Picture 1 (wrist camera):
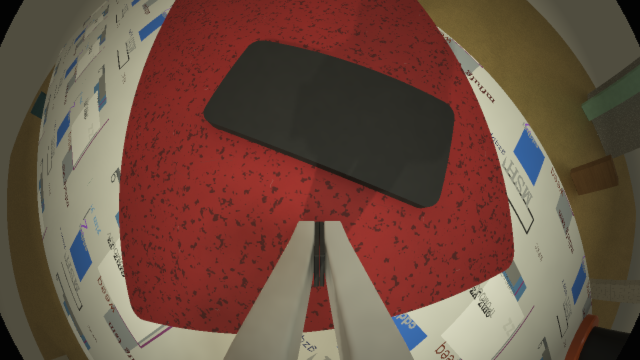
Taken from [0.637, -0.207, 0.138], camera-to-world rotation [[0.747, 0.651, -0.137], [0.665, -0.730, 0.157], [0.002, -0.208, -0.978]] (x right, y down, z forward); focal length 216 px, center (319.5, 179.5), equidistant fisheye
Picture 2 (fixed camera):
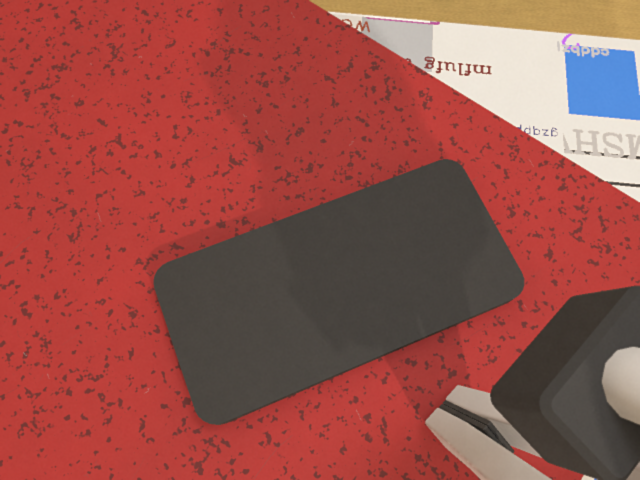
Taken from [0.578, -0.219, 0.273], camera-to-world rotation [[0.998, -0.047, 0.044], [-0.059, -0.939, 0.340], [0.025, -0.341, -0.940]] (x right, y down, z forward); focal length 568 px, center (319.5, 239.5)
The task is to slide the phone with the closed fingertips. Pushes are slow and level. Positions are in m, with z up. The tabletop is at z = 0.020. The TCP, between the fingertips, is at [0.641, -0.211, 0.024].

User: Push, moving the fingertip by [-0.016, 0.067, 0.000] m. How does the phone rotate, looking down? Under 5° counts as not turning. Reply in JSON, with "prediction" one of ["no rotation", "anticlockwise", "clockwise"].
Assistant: {"prediction": "anticlockwise"}

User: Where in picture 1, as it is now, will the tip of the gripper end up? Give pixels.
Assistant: [374, 128]

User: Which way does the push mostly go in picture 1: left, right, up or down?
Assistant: up

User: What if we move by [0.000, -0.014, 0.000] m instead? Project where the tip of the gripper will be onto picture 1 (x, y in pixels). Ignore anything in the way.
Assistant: [301, 254]
